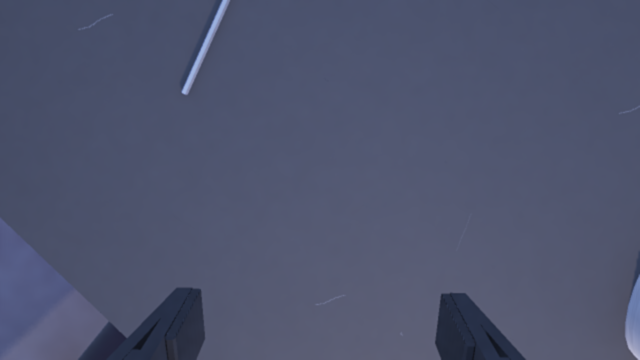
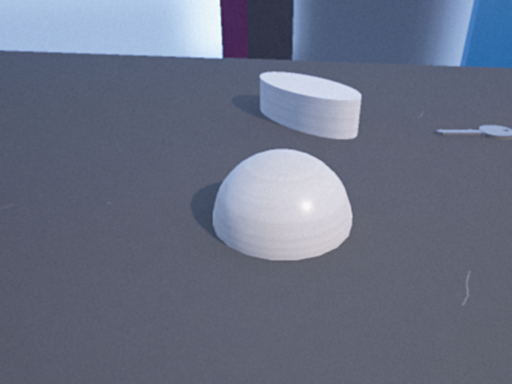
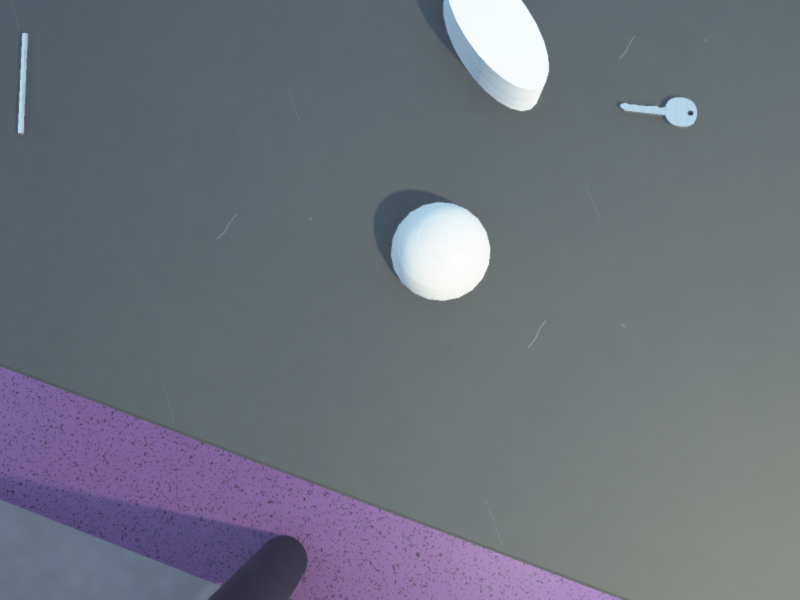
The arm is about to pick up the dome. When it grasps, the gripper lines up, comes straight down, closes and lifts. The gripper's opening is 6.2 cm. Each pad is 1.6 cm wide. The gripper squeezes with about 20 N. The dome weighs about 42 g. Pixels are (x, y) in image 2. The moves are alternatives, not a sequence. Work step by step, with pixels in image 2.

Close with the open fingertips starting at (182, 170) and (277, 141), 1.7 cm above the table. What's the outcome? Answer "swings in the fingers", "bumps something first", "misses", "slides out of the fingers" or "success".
Way in: clear.
Between the pads: nothing. They close 1.0 cm to the side of it.
Answer: misses

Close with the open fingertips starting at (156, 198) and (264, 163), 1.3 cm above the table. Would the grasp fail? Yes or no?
Way in: a finger hits the dome at (273, 164).
Answer: Yes
